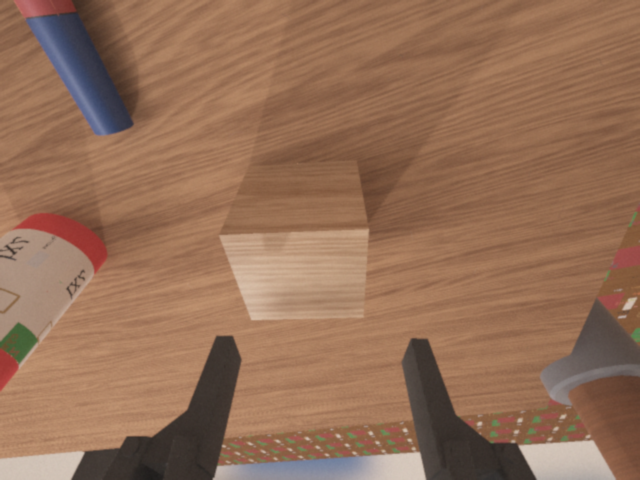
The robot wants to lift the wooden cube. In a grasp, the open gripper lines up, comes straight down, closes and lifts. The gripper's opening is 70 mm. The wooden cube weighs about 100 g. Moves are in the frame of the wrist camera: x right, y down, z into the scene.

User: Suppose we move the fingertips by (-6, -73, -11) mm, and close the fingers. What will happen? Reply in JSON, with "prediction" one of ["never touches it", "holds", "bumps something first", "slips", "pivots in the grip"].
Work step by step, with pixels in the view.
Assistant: Open fingertips: (214, 168) and (399, 170)
Their height above the table: 38 mm
Way in: clear.
Between the pads: nothing. They close 4 mm to the side of it.
Answer: {"prediction": "never touches it"}
